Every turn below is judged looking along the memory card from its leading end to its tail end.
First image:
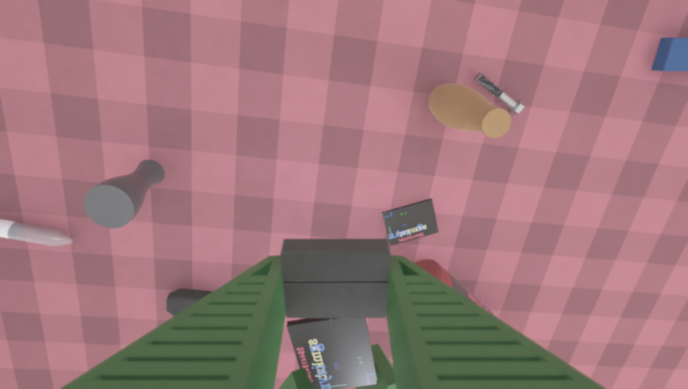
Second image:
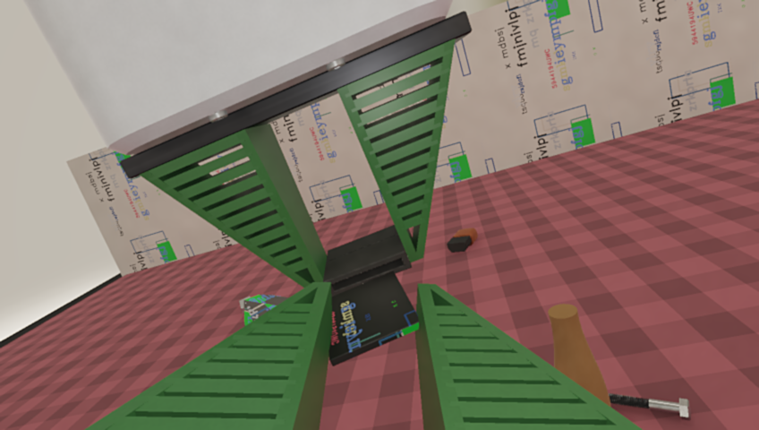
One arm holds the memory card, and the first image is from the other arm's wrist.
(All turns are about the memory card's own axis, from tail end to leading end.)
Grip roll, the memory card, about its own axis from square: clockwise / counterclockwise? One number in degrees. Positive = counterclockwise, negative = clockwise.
-21
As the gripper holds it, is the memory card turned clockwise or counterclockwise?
Clockwise
